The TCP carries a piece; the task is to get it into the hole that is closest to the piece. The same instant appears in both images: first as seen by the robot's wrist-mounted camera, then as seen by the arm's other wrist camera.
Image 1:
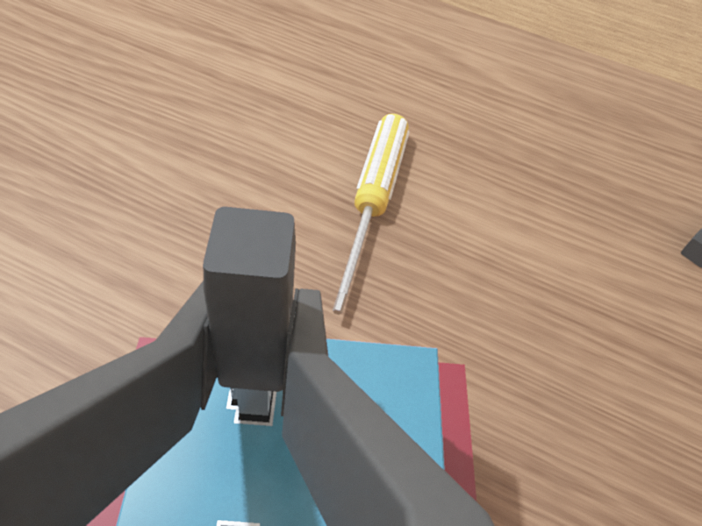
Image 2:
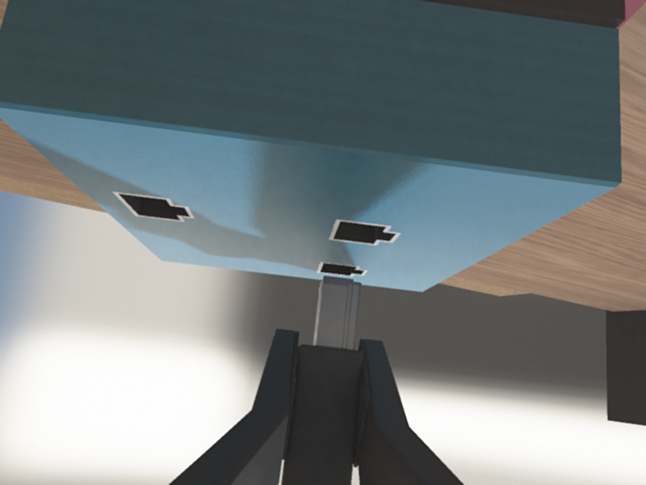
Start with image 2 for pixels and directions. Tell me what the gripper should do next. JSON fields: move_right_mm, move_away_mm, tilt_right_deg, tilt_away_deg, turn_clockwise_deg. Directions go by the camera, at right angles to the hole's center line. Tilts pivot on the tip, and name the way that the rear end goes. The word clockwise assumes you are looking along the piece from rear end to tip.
{"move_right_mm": 0.0, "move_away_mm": -0.2, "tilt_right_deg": 0, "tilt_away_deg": 0, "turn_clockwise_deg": 0}
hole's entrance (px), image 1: (257, 396)
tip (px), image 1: (257, 390)
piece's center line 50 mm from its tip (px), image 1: (251, 257)
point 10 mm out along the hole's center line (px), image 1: (256, 377)
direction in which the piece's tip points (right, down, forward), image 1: [-0.11, 0.61, 0.79]
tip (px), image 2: (336, 281)
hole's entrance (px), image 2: (337, 269)
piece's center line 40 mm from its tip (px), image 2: (316, 469)
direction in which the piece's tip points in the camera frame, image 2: [0.11, -0.97, 0.22]
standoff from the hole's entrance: 2.6 mm
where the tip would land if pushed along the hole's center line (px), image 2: (337, 269)
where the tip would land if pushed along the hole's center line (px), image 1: (257, 395)
